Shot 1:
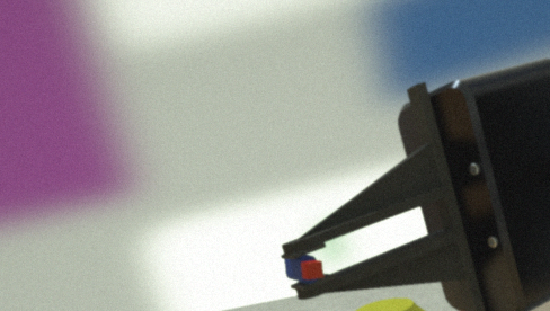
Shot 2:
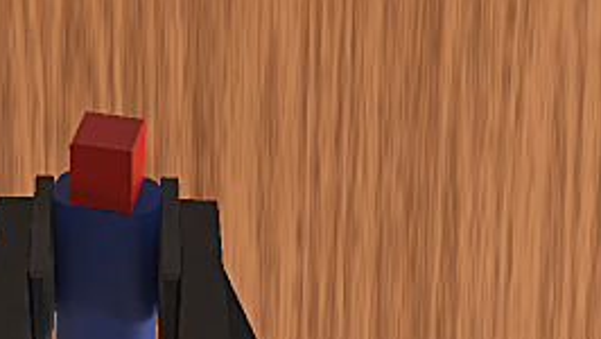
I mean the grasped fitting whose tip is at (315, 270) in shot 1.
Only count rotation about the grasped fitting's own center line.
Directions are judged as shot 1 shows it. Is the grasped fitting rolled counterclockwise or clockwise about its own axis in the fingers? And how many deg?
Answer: Clockwise, 12°
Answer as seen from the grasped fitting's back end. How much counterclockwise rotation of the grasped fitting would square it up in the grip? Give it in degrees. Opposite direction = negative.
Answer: -12
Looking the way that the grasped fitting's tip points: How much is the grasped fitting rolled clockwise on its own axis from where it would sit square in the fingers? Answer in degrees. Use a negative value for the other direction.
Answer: -12
